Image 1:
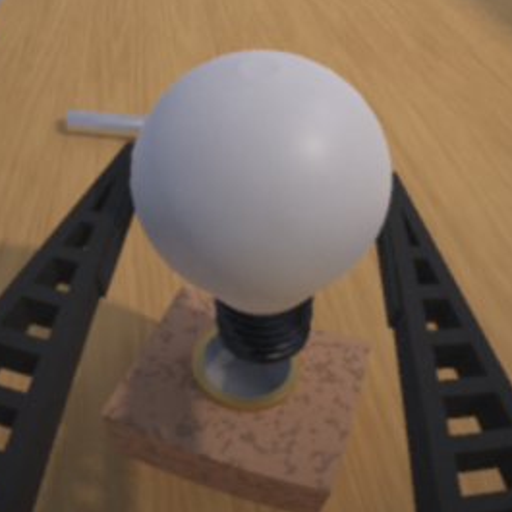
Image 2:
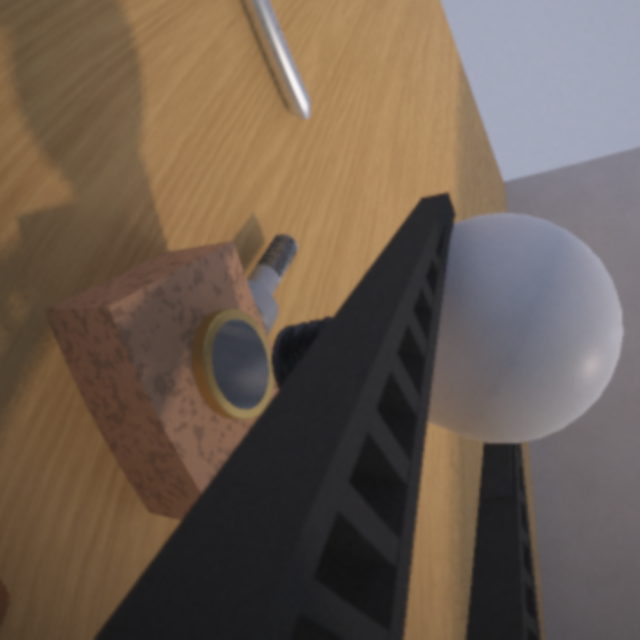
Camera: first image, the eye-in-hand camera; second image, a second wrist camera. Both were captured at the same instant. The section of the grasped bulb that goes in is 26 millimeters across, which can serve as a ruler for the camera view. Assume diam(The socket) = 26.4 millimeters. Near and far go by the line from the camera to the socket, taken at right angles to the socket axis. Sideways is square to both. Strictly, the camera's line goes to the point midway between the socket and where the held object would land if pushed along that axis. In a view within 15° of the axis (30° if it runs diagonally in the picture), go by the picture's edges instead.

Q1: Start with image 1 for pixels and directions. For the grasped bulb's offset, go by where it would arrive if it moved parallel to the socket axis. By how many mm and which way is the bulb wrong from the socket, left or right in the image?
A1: 3.8 mm right

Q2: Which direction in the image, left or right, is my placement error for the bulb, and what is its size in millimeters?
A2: Right, 3.8 mm

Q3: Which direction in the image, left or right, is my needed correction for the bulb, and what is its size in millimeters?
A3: Left, 3.8 mm

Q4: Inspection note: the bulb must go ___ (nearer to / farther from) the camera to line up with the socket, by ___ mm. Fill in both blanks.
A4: Nearer to, 1.1 mm

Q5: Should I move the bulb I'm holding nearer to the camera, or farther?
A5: I should move it nearer.

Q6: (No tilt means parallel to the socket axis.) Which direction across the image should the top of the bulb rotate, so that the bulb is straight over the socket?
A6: Right
